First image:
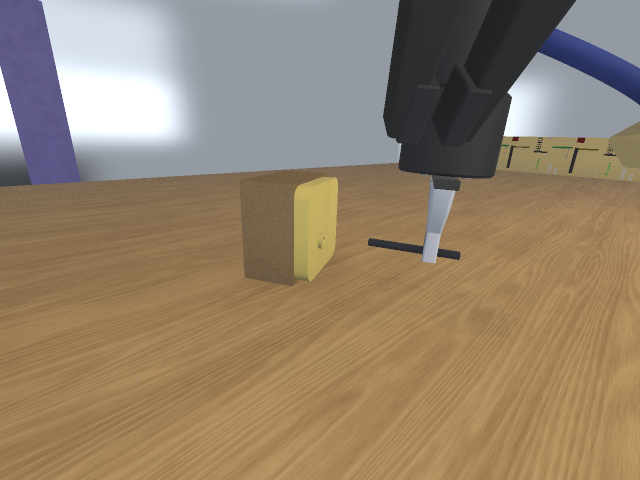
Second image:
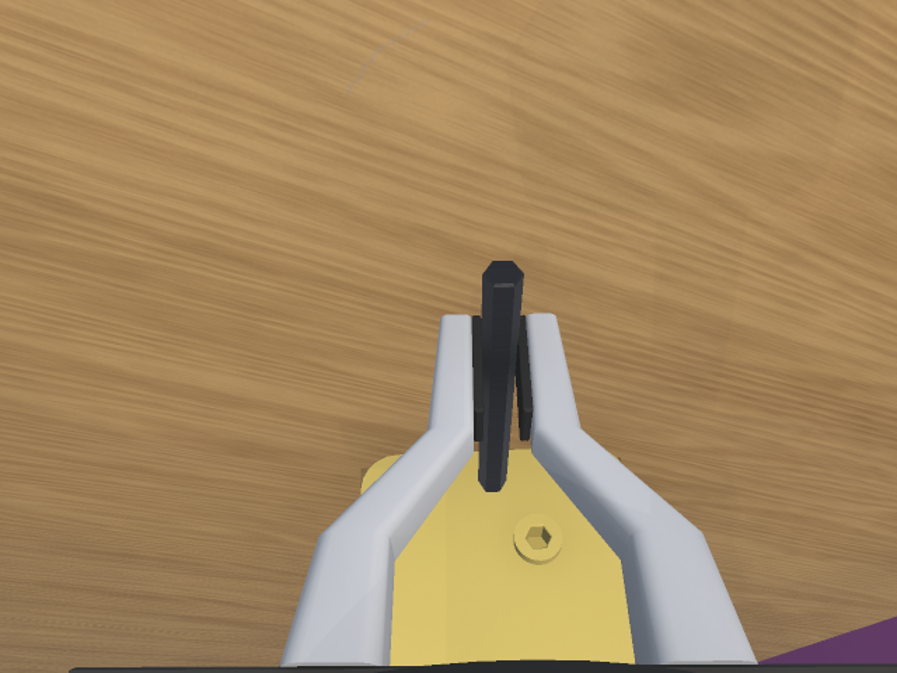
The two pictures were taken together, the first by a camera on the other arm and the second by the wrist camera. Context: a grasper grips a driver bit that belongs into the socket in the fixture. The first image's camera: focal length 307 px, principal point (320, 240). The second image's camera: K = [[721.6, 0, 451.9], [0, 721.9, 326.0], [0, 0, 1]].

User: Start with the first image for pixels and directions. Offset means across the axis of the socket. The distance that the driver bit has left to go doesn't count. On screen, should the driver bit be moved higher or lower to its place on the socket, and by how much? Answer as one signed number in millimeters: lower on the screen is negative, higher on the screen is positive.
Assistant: -4.4 mm
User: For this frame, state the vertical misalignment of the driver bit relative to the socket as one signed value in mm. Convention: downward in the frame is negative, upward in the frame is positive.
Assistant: +4.4 mm
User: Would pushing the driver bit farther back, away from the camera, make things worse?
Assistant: Yes
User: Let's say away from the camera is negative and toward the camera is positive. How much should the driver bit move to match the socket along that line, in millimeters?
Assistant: +13.1 mm
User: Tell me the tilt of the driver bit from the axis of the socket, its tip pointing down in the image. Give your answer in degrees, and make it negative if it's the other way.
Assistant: -1.5
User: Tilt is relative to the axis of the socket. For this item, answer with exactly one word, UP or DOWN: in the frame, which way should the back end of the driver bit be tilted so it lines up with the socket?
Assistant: UP
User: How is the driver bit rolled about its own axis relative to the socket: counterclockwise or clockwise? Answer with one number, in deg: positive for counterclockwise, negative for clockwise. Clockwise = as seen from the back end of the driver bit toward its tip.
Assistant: -2.1
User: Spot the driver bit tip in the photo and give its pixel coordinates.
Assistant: (368, 241)
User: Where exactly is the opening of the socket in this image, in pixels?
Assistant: (323, 240)
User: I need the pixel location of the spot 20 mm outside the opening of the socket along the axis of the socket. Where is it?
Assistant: (346, 243)
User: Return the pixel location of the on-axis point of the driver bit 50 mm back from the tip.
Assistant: (429, 251)
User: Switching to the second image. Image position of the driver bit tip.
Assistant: (492, 481)
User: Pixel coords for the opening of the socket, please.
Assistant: (538, 536)
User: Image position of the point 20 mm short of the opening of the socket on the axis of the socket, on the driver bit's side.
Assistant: (543, 507)
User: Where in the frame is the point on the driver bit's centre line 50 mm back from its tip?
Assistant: (498, 357)
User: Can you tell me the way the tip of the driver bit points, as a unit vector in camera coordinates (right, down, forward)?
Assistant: [0.02, 0.64, 0.77]
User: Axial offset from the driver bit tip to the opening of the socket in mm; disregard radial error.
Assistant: 36.2 mm
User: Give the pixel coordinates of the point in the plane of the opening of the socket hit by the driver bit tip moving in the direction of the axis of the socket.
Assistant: (489, 538)
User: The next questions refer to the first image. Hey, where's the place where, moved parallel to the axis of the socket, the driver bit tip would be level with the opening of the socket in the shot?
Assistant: (328, 236)
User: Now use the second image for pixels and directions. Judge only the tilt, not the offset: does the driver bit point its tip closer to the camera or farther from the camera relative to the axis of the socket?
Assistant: Closer
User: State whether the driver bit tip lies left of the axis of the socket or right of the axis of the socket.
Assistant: Left
